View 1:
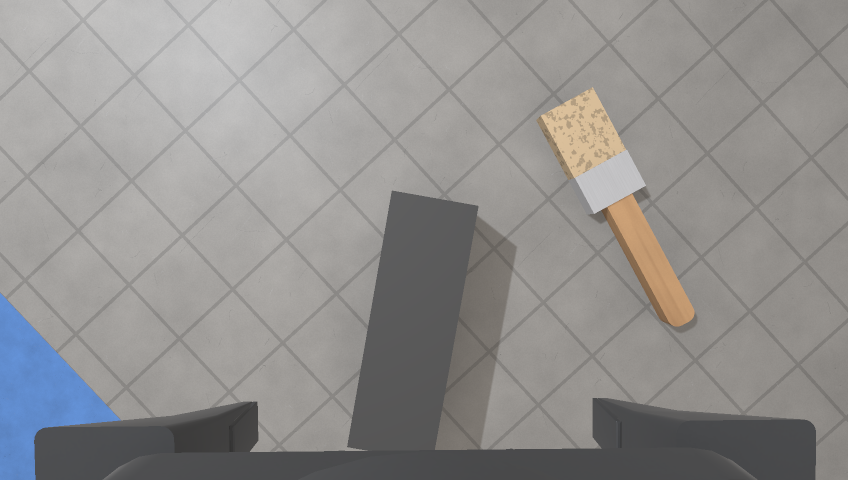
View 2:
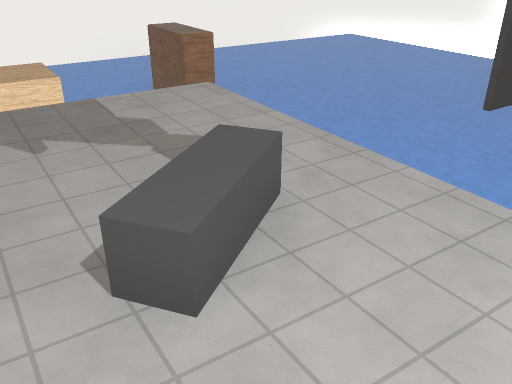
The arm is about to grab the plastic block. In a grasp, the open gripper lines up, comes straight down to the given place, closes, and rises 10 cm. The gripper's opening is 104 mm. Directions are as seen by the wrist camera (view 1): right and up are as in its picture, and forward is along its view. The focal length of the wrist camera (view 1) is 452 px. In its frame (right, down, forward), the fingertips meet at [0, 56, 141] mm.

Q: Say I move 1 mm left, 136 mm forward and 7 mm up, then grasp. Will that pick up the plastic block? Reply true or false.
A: true

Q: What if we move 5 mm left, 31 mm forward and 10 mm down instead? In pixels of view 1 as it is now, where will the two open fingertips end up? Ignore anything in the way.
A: [274, 414] and [549, 411]

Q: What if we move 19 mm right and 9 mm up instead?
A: [319, 390] and [653, 387]
